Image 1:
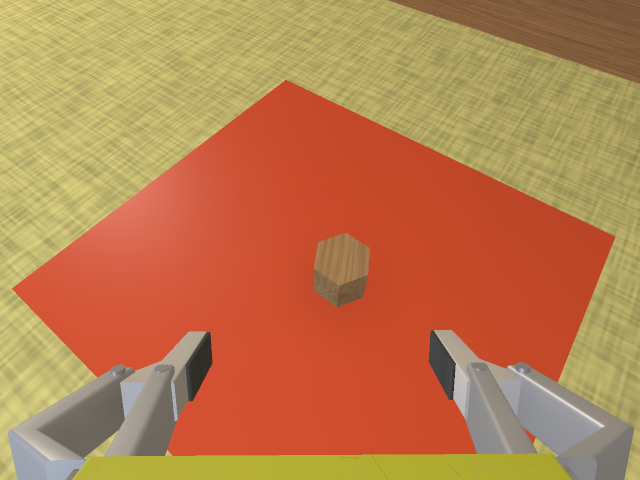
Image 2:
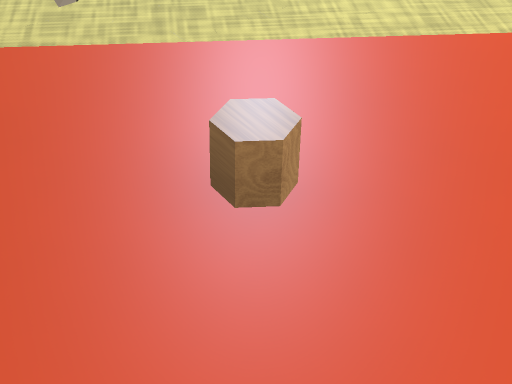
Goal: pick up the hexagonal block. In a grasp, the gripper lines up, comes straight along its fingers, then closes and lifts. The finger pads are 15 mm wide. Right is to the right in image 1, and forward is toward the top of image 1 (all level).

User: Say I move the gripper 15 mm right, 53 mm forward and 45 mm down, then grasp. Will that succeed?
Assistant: No.

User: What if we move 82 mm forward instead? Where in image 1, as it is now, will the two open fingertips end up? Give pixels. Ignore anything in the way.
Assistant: (234, 200) and (406, 199)

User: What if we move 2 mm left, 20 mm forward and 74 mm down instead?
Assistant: (242, 351) and (393, 351)

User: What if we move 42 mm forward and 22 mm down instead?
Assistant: (233, 281) and (407, 280)

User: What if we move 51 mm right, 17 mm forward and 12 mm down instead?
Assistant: (327, 319) and (522, 318)
